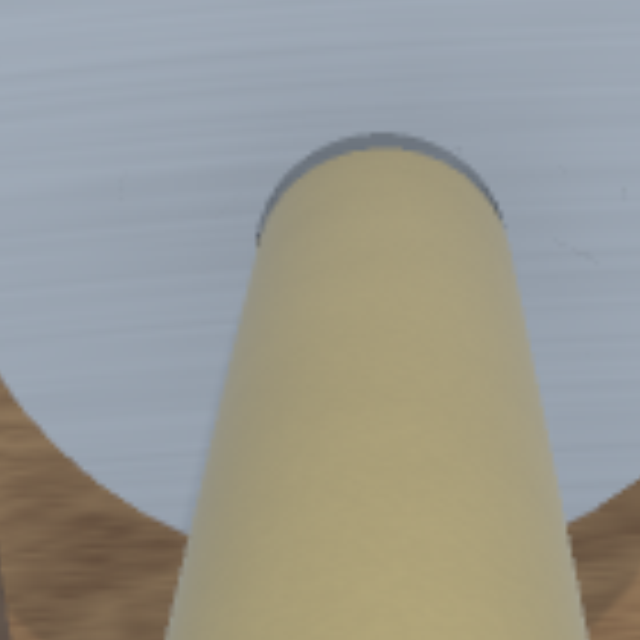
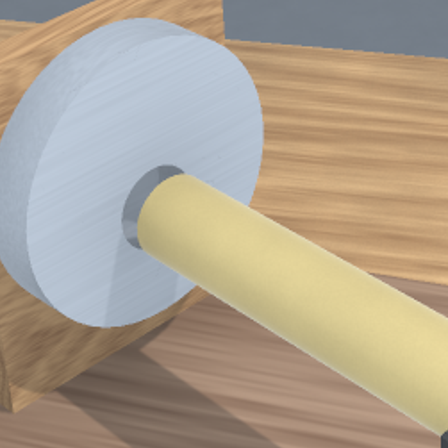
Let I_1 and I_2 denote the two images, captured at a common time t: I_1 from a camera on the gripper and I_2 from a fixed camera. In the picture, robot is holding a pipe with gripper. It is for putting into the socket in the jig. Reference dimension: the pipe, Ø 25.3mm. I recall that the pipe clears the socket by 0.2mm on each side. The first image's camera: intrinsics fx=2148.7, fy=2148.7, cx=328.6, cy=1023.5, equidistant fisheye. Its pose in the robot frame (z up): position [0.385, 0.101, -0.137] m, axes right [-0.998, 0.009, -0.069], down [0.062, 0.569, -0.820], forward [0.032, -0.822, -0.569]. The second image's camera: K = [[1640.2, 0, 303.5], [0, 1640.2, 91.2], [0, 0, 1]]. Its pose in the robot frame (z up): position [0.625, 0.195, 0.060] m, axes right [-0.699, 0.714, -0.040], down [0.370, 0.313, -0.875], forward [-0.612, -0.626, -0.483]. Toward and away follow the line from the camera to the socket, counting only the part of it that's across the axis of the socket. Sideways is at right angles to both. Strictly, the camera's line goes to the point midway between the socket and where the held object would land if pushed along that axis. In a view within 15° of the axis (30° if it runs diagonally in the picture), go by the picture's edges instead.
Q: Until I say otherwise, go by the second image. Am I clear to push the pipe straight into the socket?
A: Yes. It's lined up and straight, so push it straight in.
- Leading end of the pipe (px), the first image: (383, 271)
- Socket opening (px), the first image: (381, 254)
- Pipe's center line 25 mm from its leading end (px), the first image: (382, 343)
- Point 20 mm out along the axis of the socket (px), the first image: (388, 306)
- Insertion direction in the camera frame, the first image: [-0.01, -0.57, 0.82]
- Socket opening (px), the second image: (156, 207)
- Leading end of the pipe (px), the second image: (172, 216)
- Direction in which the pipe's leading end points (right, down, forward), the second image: [-0.69, -0.33, 0.65]
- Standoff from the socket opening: 6.8 mm
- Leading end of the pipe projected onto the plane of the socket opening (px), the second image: (156, 207)
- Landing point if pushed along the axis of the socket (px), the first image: (381, 255)
